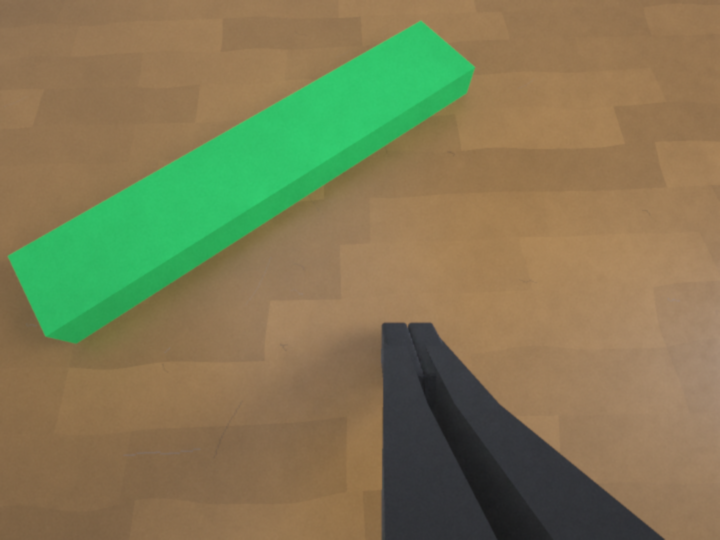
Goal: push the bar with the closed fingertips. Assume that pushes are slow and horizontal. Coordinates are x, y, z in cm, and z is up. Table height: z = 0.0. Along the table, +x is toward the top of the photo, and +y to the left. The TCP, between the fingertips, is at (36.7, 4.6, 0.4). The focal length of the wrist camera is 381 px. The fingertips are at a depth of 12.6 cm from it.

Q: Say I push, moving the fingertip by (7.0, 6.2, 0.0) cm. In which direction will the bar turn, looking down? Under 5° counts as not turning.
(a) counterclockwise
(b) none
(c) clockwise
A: c
